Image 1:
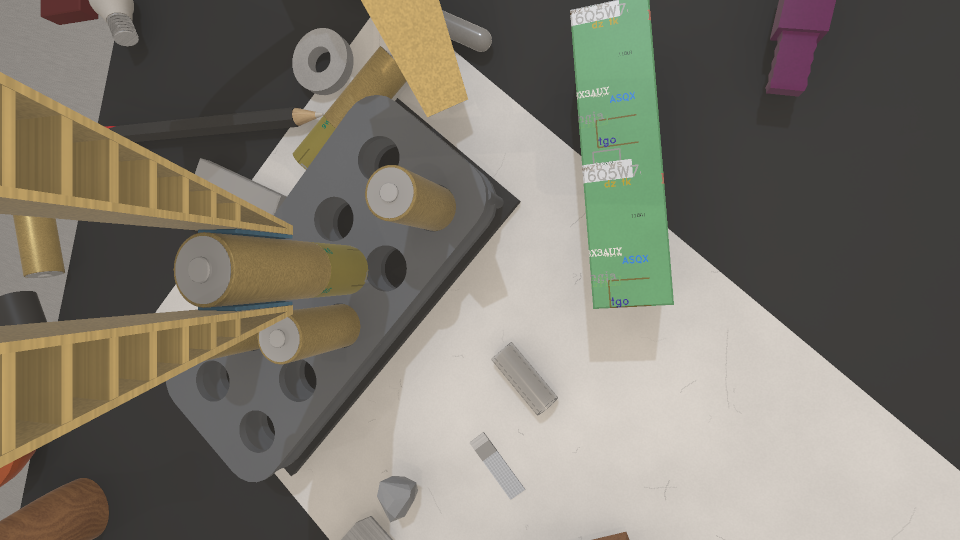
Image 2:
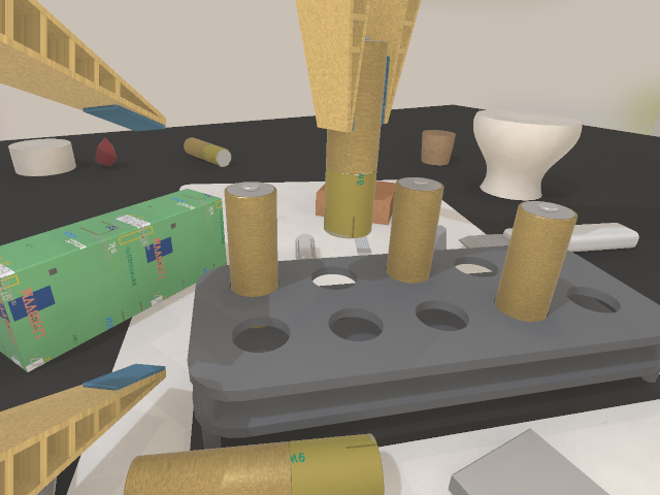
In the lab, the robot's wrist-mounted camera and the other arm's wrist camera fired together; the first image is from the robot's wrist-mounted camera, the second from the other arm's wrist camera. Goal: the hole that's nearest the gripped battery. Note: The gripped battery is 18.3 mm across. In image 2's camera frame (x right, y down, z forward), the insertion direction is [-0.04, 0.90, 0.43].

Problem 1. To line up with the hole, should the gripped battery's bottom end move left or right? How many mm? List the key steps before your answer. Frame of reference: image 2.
Tip at [347, 229], hole at [334, 277]
Gap along the axis ≈ 22.6 mm
Pushed straight in, it lands at [344, 280]
Its miss has a component of 10.1 px right
Scale that way ≈ 2.45 px/mm
Offset = 10.1 / 2.45 = 4.1 mm
Answer: Left, 4.1 mm
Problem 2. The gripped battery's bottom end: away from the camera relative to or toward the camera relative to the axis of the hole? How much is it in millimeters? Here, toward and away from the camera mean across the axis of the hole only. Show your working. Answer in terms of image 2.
Image 2: tip at [347, 229], hole at [334, 277]
Image 1: tip at [346, 269], hole at [385, 268]
Let g be the gap along the axis, d the offset away from image 2's camera, and s the offset to the right in image 2
s ≈ 4.1 mm
In image 2 it looks 18.6 mm out along the axis: 0.87 g + 0.5 d - 0.01 s = 18.6
In image 1 it looks 0.7 mm across the axis (down is positive): 0.83 d + 0.56 s = 0.7
Solving: g = 22.5 mm, d = -1.9 mm
Answer: Toward, 1.9 mm
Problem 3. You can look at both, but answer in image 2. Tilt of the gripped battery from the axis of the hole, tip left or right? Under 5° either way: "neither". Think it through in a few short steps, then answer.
Tip at [347, 229]
30 mm back along its center line: [352, 150]
If it were straight, that would be at [352, 150]
The difference has a component of 0.0 px left
At about 2.85 px/mm, that's 0.0 / 2.85 = 0.0 mm
Its rear end leans asin(0.0 / 30) = 0° that way
Answer: neither
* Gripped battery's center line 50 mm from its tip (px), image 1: [247, 269]
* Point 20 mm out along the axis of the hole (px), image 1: [361, 268]
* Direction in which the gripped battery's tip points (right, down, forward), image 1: [0.27, 0.00, 0.96]
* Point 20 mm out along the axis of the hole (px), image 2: [336, 232]
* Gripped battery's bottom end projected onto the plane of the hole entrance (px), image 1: [375, 269]
